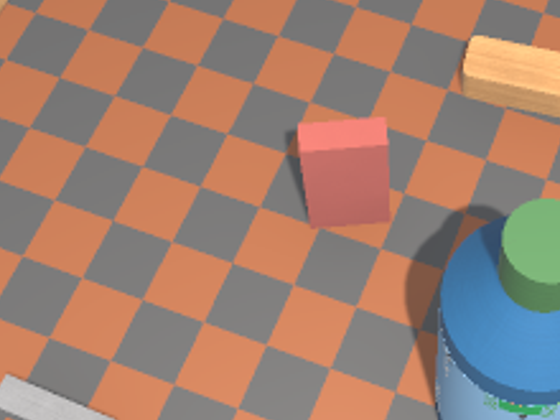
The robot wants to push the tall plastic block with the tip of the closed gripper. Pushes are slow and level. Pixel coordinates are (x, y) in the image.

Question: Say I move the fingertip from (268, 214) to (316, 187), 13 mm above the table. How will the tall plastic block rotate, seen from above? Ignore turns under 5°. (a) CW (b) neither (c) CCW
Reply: a
